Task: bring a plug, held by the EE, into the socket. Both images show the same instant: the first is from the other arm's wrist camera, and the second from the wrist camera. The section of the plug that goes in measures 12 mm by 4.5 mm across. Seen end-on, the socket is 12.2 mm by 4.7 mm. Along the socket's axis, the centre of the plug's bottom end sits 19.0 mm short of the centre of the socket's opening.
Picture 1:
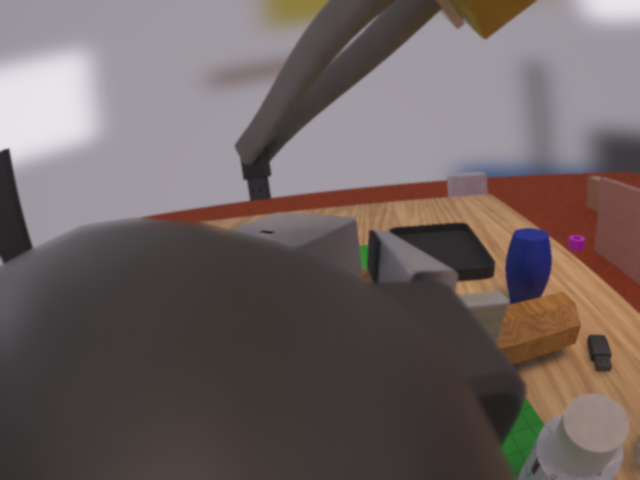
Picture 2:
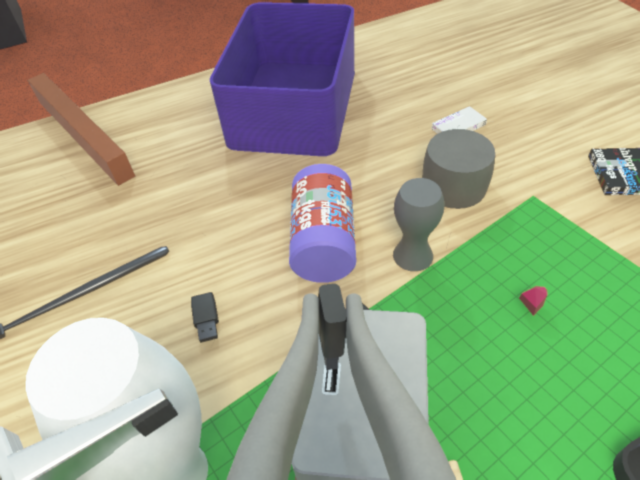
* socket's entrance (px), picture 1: (267, 232)
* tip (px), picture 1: (260, 199)
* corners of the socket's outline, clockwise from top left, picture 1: (257, 232), (263, 230), (277, 231), (270, 234)
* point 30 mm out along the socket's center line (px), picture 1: (257, 180)
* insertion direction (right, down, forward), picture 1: [0.15, 0.94, 0.30]
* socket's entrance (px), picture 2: (331, 378)
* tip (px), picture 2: (329, 355)
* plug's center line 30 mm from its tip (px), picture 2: (332, 310)
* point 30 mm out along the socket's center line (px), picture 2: (327, 341)
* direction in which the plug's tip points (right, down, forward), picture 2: [-0.02, 0.67, 0.75]
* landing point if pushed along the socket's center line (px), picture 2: (331, 377)
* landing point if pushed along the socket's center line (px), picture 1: (266, 232)
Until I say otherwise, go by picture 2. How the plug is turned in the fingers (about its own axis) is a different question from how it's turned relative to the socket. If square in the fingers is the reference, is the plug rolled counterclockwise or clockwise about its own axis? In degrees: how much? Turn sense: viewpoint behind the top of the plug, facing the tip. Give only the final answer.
counterclockwise, 9°
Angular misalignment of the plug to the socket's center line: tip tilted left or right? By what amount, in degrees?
left, 5°
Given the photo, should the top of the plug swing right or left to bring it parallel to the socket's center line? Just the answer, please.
left
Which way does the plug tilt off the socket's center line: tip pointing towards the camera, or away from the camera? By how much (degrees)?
towards, 1°
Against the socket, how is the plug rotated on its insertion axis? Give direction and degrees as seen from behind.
Anticlockwise 15°
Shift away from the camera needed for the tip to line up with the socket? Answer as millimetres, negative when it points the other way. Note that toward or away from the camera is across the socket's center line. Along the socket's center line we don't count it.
-0.1
